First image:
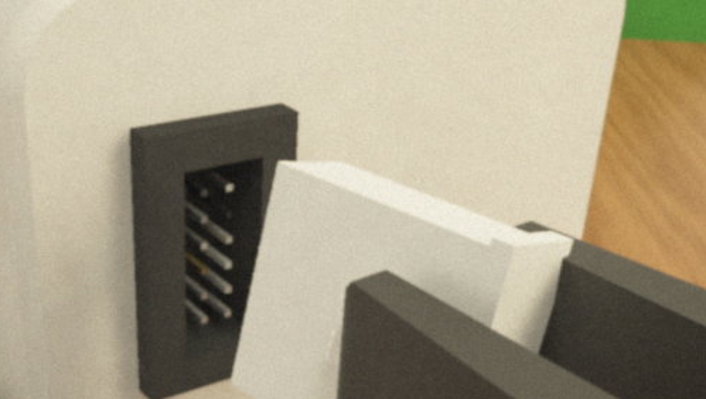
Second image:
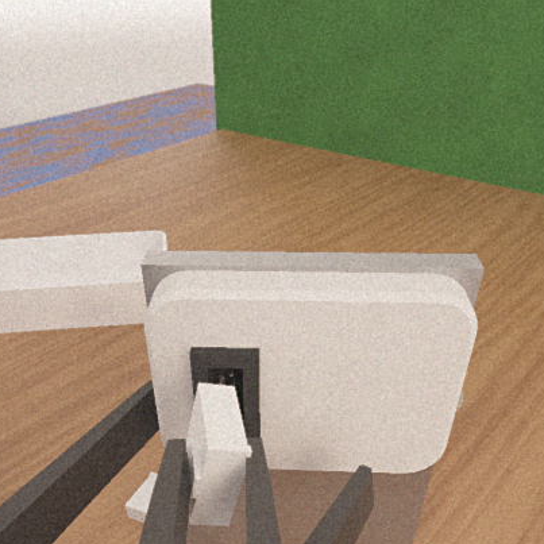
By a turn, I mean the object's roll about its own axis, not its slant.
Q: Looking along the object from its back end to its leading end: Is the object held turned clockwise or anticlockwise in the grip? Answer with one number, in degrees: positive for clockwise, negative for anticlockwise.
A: 14
